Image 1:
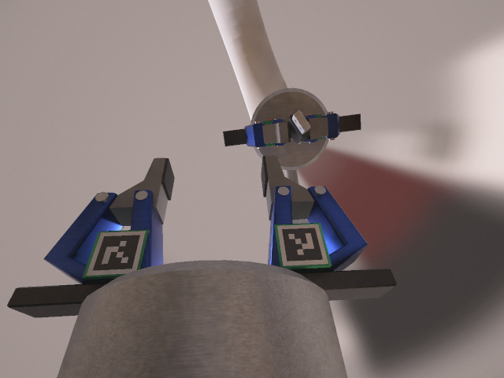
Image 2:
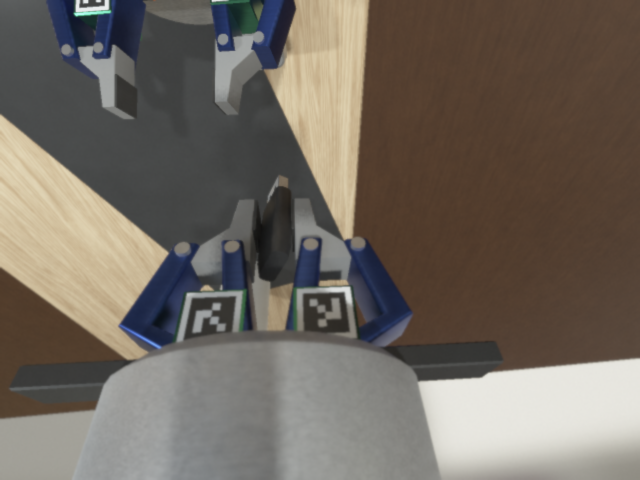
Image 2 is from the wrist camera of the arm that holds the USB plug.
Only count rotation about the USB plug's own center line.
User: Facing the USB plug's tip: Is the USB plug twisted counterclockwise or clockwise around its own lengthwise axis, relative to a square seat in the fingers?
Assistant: Counterclockwise

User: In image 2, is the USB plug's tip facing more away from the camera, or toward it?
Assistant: Away

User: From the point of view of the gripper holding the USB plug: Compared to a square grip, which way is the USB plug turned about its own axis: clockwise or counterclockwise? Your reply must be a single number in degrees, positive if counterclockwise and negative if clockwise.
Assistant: -27
